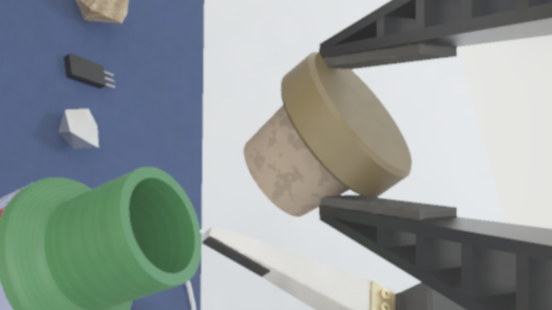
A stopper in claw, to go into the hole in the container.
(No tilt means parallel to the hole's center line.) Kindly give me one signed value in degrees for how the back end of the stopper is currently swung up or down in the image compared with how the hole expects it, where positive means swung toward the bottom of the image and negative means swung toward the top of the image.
-15°
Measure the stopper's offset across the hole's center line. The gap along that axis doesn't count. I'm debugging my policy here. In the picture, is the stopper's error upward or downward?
Upward
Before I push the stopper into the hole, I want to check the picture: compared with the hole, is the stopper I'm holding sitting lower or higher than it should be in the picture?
higher
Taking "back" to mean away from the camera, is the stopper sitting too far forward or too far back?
too far back
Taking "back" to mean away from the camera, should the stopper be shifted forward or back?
forward
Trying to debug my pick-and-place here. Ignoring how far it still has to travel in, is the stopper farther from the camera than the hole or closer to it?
Farther
